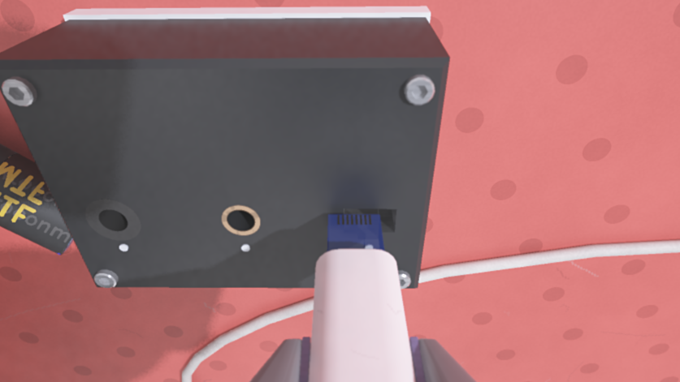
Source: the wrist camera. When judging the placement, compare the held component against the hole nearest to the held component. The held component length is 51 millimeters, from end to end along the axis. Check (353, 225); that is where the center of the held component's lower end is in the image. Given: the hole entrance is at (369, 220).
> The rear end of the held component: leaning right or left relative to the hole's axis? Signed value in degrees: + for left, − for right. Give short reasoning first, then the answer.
Tip at (353, 225)
30 mm back along its center line: (358, 334)
If it were straight, that would be at (356, 337)
The difference has a component of 2.9 px right
At about 5.8 px/mm, that's 2.9 / 5.8 = 0.5 mm
Its rear end leans asin(0.5 / 30) = 1° that way, so its tip points left
Final answer: -1

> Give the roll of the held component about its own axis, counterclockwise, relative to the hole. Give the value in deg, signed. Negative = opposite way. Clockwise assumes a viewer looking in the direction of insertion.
-1

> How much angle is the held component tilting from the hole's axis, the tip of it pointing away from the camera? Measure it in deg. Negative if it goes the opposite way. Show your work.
If it were straight, the held component would be seen about 40° from end-on
It's seen about 38° from end-on
Its rear end leans 40 - 38 = 2° toward the camera, so its tip points away from the camera
Final answer: +2

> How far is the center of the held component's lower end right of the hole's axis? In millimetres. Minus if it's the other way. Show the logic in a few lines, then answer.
Tip at (353, 225), hole at (369, 220)
Gap along the axis ≈ 1.4 mm
Pushed straight in, it lands at (353, 221)
Its miss has a component of 16.3 px left
Scale that way ≈ 4.3 px/mm
Offset = 16.3 / 4.3 = 3.8 mm
Final answer: -3.8

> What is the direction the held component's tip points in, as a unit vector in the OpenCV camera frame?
[0.00, -0.55, 0.84]

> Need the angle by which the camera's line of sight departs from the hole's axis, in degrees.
40°

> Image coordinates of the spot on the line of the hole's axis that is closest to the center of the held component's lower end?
(370, 224)

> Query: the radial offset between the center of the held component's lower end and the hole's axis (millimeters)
3.8 mm
